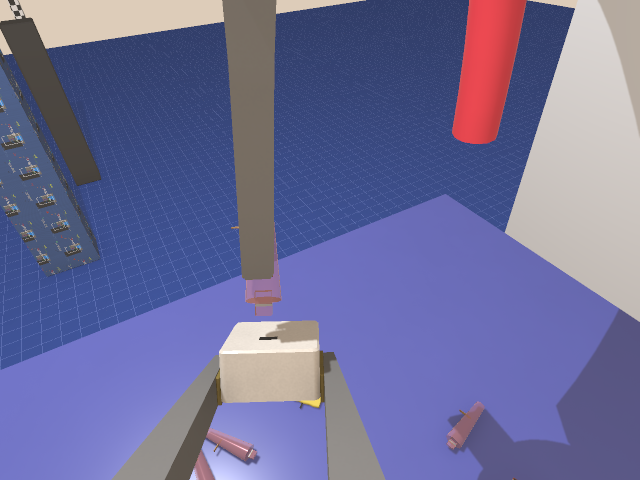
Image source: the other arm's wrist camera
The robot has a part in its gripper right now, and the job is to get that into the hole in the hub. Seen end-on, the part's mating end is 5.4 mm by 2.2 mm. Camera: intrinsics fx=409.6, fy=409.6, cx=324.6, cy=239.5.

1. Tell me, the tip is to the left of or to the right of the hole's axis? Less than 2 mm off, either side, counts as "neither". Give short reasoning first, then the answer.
Tip at (264, 315), hole at (268, 338)
Gap along the axis ≈ 7.6 mm
Pushed straight in, it lands at (264, 337)
Its miss has a component of 3.5 px to the left
Scale that way ≈ 3.12 px/mm
Offset = 3.5 / 3.12 = 1.1 mm
So: neither

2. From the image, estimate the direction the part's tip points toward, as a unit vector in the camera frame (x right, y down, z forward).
[0.02, 0.99, 0.11]

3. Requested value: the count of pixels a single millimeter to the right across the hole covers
3.1

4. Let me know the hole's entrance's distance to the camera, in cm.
13.8 cm

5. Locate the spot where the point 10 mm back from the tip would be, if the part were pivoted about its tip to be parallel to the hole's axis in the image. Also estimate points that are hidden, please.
(263, 284)

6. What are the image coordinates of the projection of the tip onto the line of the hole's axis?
(267, 315)

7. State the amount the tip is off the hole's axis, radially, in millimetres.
1.3
